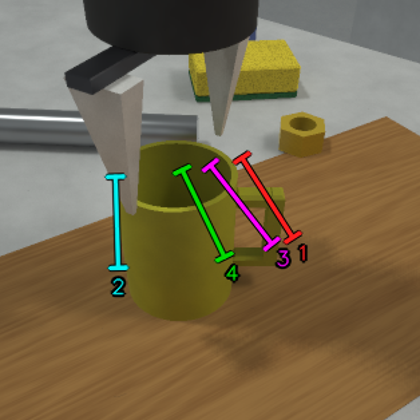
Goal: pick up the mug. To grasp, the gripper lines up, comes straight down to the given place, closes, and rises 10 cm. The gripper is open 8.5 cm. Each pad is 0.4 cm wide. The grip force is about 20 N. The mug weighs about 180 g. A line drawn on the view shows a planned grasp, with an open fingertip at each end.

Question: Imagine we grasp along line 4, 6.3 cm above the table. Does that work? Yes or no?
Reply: Yes
